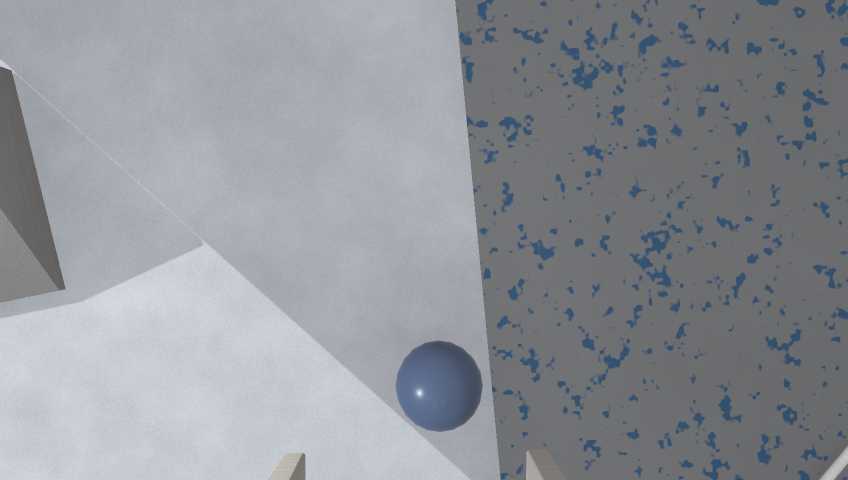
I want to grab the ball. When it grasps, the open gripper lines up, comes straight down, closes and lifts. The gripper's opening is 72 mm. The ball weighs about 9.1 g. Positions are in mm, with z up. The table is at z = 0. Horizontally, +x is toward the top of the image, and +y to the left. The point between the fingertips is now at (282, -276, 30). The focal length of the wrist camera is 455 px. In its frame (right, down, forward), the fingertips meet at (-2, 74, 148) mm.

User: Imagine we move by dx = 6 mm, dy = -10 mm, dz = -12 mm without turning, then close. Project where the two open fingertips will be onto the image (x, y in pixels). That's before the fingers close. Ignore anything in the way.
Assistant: (341, 431) and (545, 429)

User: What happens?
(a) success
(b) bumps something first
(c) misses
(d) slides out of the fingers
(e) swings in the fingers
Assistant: d

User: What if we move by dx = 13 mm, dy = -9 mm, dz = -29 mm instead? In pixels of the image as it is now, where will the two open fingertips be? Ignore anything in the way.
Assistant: (346, 393) and (531, 392)
